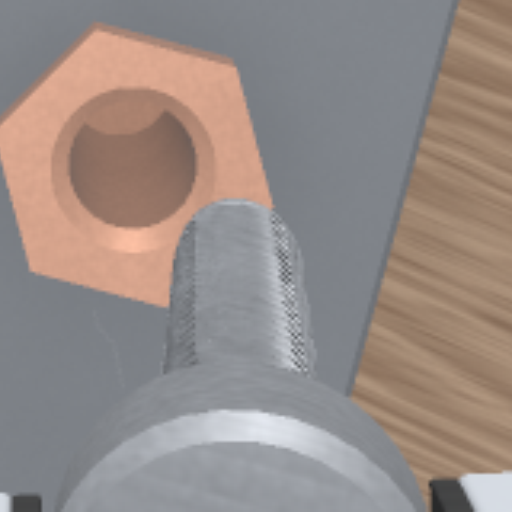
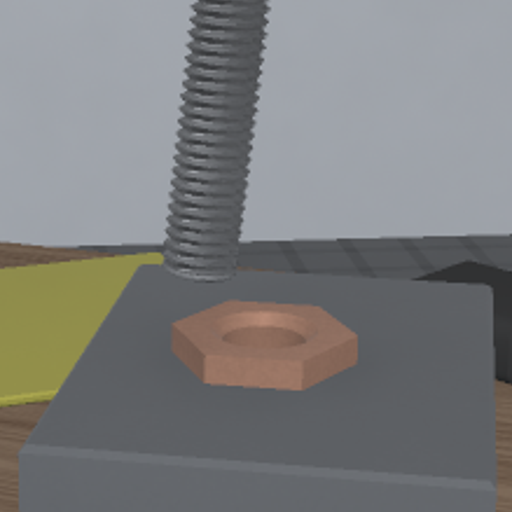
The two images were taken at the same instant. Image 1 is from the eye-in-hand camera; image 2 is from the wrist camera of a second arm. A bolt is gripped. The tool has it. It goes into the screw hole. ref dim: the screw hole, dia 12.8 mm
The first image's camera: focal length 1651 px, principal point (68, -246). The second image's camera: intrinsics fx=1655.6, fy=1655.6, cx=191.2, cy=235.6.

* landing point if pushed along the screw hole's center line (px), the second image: (198, 316)
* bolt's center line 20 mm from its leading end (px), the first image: (238, 335)
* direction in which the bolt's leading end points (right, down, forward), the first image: [0.10, -0.01, 1.00]
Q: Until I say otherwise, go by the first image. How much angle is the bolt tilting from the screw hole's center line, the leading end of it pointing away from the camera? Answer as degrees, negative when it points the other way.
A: 2.1
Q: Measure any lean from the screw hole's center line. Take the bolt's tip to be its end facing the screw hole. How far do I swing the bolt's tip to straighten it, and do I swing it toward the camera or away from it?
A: 2.1°, toward the camera
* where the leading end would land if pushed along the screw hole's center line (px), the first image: (229, 234)
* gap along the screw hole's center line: 8 mm
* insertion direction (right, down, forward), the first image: [0.00, -0.02, 1.00]
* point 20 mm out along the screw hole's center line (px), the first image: (143, 231)
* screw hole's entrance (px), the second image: (264, 329)
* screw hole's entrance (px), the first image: (133, 169)
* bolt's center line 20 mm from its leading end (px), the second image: (214, 145)
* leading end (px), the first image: (237, 259)
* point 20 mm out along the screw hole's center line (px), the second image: (267, 202)
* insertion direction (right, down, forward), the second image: [-0.01, 0.96, 0.29]
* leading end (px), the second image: (198, 270)
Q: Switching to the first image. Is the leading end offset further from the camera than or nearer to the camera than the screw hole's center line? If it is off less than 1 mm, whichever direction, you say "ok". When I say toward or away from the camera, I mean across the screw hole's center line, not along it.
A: further
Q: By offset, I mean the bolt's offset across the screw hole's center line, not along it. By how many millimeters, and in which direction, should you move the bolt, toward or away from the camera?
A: 9 mm toward the camera
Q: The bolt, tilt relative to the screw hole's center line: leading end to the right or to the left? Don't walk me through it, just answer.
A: right
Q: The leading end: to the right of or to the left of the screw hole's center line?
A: right
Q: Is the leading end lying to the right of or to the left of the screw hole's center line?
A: right
